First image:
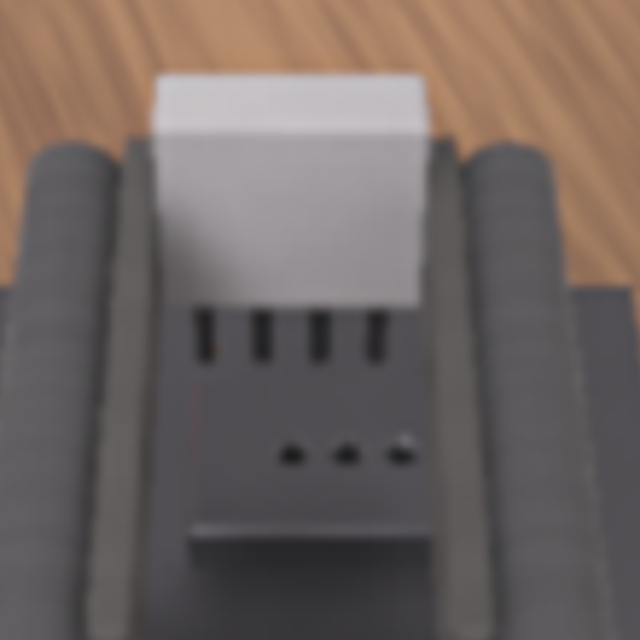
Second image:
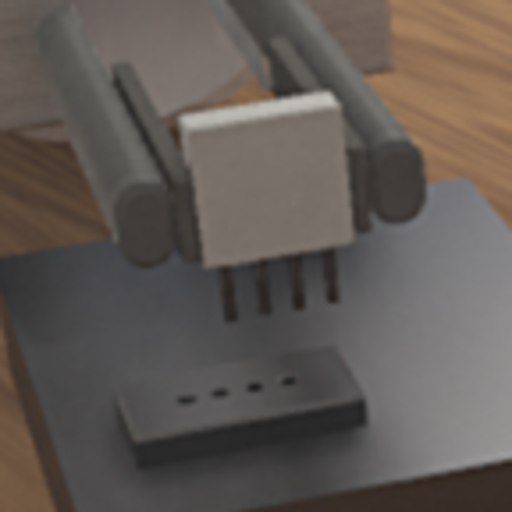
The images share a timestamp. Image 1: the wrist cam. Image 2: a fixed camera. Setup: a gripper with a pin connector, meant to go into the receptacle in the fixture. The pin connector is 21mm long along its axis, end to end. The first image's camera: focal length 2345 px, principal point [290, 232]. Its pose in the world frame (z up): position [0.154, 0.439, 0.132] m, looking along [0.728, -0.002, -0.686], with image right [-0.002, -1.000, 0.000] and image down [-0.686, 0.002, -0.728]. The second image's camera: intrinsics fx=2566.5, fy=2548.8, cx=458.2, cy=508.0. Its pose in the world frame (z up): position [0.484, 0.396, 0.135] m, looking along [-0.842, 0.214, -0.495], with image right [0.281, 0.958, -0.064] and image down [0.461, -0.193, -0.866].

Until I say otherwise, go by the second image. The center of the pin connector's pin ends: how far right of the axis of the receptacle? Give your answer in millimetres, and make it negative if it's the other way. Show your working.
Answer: Lower end at [282, 310], receptacle at [237, 389]
Gap along the axis ≈ 8.1 mm
Pushed straight in, it lands at [290, 382]
Its miss has a component of 53.2 px right
Scale that way ≈ 9.9 px/mm
Offset = 53.2 / 9.9 = 5.4 mm
=> 5.4
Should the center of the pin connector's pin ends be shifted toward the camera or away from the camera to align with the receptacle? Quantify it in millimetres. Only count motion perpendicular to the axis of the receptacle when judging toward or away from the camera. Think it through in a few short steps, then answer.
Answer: The second image: lower end at [282, 310], receptacle at [237, 389]
The first image: lower end at [290, 356], receptacle at [374, 452]
Let g be the gap along the axis, d the offset away from the second image's camera, and s the offset to the right in the second image
s ≈ 5.4 mm
In the second image it looks 7.3 mm out along the axis: 0.89 g + 0.45 d - 0.01 s = 7.3
In the first image it looks 5.7 mm out along the axis: 0.66 g - 0.75 d + 0.08 s = 5.7
Solving: g = 8.2 mm, d = 0.2 mm
=> toward, 0.2 mm
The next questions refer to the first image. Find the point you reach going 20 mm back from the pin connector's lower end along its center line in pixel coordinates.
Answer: [291, 116]
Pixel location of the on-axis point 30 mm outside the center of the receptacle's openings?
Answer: [387, 91]
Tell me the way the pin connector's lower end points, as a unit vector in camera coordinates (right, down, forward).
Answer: [0.00, 0.71, 0.71]
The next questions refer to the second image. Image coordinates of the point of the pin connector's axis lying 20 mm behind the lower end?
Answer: [260, 121]
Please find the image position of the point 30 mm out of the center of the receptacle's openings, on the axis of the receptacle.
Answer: [204, 111]
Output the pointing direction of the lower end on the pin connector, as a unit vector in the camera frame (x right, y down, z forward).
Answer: [0.07, 0.88, 0.47]
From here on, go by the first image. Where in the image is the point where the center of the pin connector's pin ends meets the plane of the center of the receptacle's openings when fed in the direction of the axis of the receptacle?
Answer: [290, 444]
